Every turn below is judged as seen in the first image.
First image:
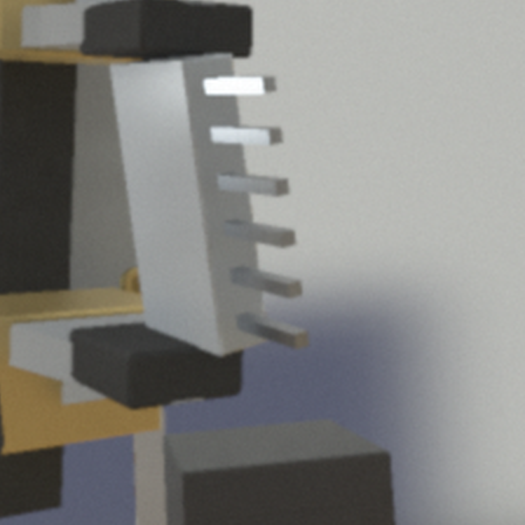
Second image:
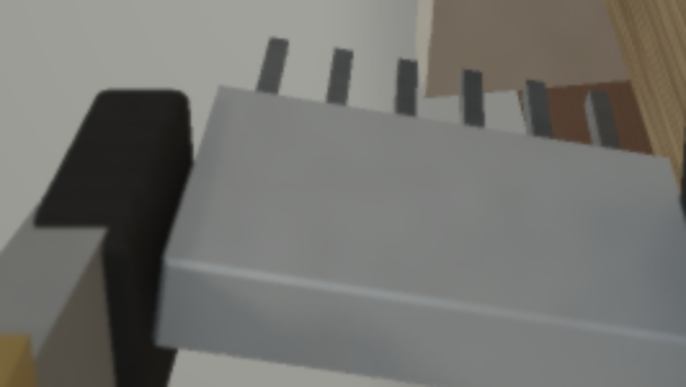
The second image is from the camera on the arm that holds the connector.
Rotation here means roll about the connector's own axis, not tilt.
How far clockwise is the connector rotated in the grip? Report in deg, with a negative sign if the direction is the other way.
-11

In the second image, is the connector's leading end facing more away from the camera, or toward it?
away
